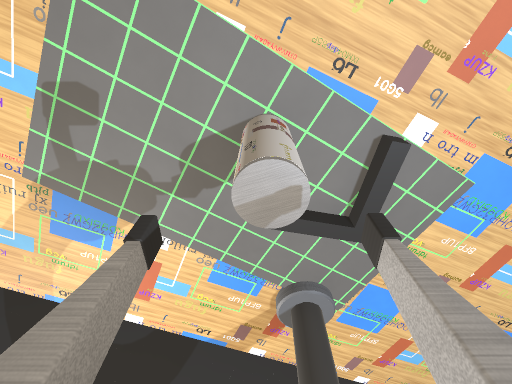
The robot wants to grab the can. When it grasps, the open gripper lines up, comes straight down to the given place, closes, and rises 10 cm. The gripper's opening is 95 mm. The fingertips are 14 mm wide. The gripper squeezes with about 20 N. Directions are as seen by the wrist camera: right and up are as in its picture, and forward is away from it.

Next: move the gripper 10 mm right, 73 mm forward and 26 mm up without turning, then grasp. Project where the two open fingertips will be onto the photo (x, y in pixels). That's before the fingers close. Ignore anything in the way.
(209, 180) and (337, 179)

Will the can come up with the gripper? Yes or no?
Yes

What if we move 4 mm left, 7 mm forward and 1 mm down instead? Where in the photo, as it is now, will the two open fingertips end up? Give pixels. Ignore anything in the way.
(157, 230) and (349, 228)

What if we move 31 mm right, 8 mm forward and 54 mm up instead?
(228, 120) and (419, 117)

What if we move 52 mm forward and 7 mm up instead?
(188, 207) and (331, 205)

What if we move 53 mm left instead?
(48, 229) and (249, 227)

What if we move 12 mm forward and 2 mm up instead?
(168, 221) and (353, 220)

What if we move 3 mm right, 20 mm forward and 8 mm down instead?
(178, 238) and (352, 237)

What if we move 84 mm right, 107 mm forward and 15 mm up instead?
(299, 194) and (409, 193)
